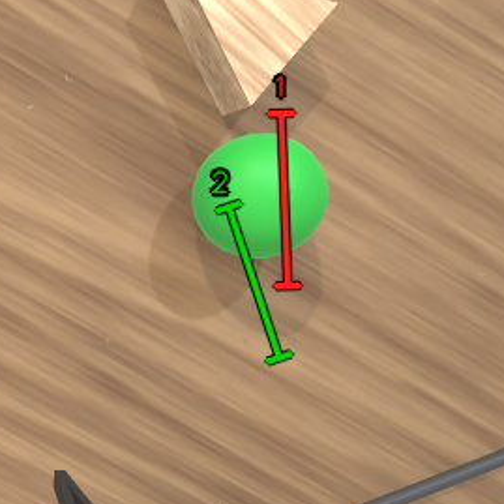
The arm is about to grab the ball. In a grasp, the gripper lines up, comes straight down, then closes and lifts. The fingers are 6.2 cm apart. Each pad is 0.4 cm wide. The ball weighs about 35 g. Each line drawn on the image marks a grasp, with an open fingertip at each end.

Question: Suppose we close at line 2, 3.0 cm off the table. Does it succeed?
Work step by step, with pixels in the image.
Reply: Open fingertips: (228, 207) and (279, 357)
Way in: a finger hits the ball at (249, 205).
Answer: No
